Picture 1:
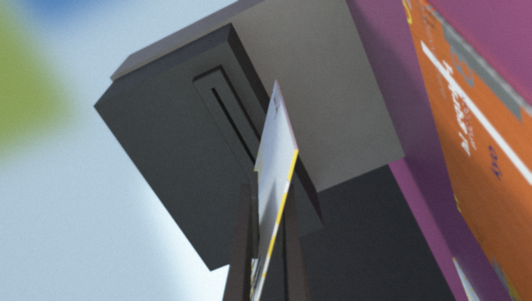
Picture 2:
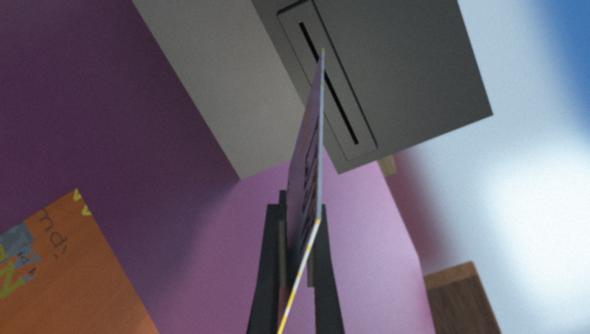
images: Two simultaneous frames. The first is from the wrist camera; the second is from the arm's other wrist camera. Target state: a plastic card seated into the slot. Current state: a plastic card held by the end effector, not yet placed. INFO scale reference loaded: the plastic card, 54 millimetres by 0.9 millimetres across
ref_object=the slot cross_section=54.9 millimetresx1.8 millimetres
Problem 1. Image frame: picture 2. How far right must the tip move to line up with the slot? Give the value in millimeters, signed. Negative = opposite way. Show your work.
Tip at [305, 113], slot at [330, 86]
Gap along the axis ≈ 13.1 mm
Pushed straight in, it lands at [305, 100]
Its miss has a component of 24.7 px left
Scale that way ≈ 2.55 px/mm
Offset = 24.7 / 2.55 = 9.7 mm
Answer: 9.7
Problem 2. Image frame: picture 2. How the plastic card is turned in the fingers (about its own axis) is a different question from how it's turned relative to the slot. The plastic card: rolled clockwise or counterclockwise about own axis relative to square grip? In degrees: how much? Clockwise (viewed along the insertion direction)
clockwise, 13°
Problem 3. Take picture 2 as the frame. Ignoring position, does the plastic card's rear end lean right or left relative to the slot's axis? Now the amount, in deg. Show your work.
Tip at [305, 113]
50 mm back along its center line: [298, 201]
If it were straight, that would be at [301, 182]
The difference has a component of 3.4 px left
At about 3.42 px/mm, that's 3.4 / 3.42 = 1.0 mm
Its rear end leans asin(1.0 / 50) = 1° that way, so its tip points right
Answer: left, 1°
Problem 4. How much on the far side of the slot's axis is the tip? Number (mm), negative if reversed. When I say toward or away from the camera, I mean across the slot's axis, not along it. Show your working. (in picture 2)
Picture 2: tip at [305, 113], slot at [330, 86]
Picture 1: tip at [262, 139], slot at [241, 138]
Let g be the gap along the axis, d the offset away from picture 2's camera, and s the offset to the right in picture 2
s ≈ -9.7 mm
In picture 2 it looks 9.1 mm out along the axis: 0.35 g + 0.93 d + 0.06 s = 9.1
In picture 1 it looks -0.1 mm out along the axis: 0.44 g - 0.89 d + 0.1 s = -0.1
Solving: g = 13.1 mm, d = 5.5 mm
Answer: 5.5
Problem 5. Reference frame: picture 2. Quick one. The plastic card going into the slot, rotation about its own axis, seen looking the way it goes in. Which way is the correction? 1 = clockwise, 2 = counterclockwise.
2
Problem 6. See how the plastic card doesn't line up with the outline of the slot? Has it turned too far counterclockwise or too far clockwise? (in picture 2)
clockwise
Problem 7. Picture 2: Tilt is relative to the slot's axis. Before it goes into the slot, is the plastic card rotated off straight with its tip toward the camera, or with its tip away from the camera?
It's rotated with its tip toward the camera.
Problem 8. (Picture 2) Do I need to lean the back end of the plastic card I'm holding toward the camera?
Yes.
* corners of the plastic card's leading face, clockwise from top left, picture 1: [274, 82], [276, 82], [250, 192], [248, 192]
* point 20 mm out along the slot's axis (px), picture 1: [239, 159]
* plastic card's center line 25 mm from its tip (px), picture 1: [263, 160]
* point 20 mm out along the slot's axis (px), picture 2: [331, 106]
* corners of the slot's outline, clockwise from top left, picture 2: [298, 24], [303, 22], [358, 142], [354, 143]
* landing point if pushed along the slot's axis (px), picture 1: [261, 127]
